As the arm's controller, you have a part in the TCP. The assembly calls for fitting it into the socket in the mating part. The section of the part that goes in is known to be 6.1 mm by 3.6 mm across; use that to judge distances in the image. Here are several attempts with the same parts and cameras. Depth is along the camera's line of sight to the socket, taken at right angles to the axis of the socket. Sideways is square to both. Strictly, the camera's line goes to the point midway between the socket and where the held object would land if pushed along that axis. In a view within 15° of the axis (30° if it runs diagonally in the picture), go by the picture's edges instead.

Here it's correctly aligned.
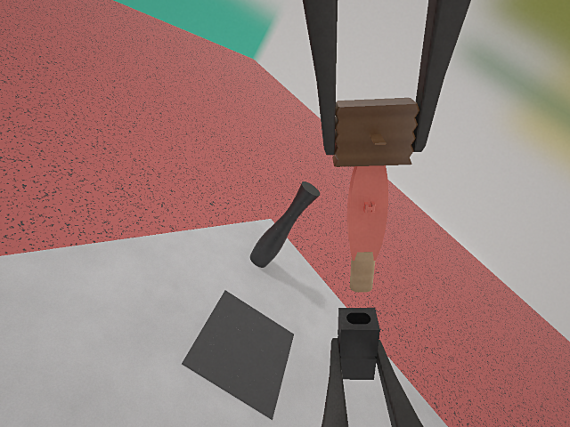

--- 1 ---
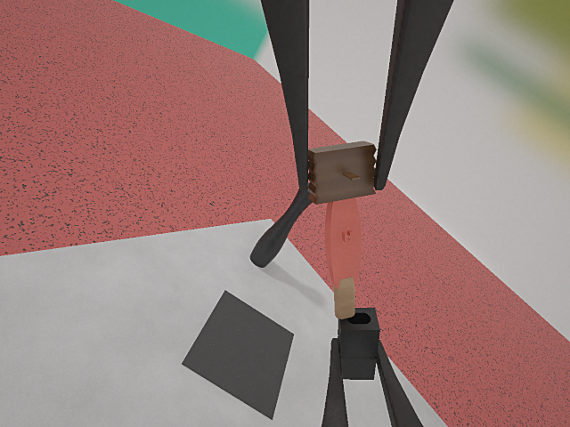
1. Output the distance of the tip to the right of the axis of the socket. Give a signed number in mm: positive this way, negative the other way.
-4

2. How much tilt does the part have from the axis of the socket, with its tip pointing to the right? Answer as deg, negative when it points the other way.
3.6

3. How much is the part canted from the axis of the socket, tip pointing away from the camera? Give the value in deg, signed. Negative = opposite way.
-7.9

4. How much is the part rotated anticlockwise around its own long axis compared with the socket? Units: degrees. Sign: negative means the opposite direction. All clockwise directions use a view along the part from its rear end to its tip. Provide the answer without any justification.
18.6
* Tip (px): (344, 314)

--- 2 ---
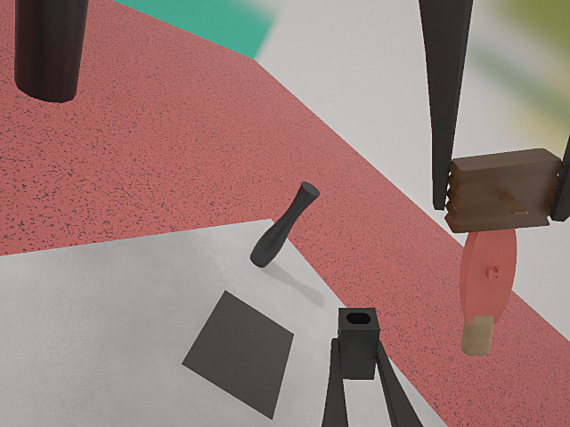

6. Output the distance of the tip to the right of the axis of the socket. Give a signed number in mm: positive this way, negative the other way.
29

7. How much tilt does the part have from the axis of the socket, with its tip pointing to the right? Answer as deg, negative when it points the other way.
6.5

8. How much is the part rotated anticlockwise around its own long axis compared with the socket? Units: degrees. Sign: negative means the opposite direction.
-2.8
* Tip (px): (474, 349)

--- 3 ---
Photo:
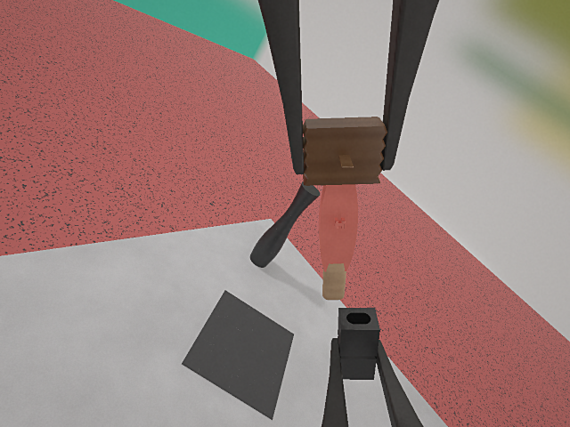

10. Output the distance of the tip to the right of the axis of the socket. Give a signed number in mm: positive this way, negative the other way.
-7

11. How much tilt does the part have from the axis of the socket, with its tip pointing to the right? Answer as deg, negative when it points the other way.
-1.7

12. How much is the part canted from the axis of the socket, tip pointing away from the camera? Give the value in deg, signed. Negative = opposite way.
3.2

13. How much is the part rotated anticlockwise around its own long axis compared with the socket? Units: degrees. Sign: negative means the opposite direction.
2.4
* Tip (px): (333, 295)

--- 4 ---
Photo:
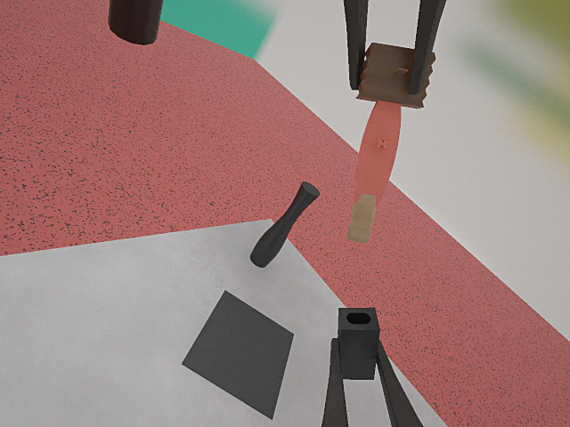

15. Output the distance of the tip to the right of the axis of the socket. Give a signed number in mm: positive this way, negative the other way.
-2

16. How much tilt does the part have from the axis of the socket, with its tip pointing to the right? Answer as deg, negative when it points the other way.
-8.5

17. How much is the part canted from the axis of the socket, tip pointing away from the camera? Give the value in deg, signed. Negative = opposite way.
-19.1

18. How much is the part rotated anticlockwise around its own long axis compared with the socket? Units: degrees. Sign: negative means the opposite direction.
-2.2
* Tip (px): (357, 240)

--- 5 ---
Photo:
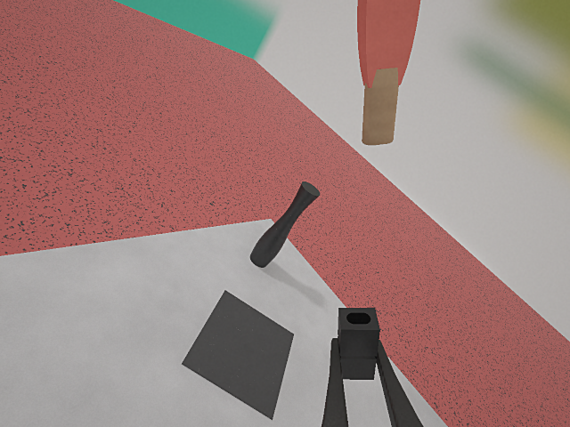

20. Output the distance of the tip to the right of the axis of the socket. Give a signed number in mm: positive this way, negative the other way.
1

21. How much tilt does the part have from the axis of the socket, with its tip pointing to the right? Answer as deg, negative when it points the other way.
0.4

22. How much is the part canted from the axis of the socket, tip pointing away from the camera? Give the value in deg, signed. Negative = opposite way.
0.5

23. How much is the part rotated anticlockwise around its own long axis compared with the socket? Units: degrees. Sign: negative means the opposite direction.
12.1
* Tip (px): (377, 141)

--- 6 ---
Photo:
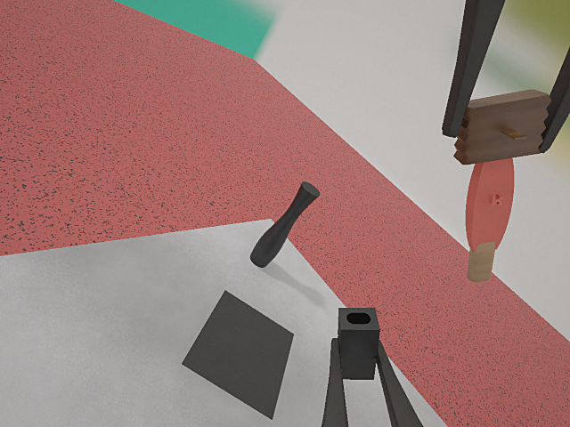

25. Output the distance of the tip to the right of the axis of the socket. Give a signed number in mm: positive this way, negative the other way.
29

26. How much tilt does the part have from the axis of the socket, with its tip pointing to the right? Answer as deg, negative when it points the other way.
6.6

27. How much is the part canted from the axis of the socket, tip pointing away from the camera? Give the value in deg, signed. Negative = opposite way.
3.5

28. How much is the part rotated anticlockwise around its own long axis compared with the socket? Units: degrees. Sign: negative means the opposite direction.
1.7
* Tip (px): (478, 277)

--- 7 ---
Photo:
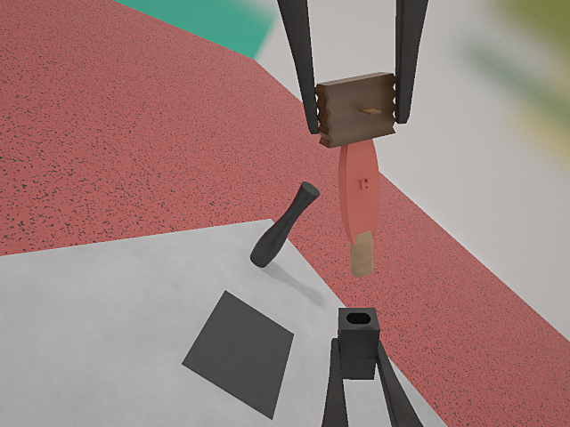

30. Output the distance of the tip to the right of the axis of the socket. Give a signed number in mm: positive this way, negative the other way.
0

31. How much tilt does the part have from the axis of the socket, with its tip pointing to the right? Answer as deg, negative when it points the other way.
5.2

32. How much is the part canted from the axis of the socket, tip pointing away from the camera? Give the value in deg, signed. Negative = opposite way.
-2.3

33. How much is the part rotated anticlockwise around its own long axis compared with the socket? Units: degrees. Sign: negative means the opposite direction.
21.8
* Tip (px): (362, 272)
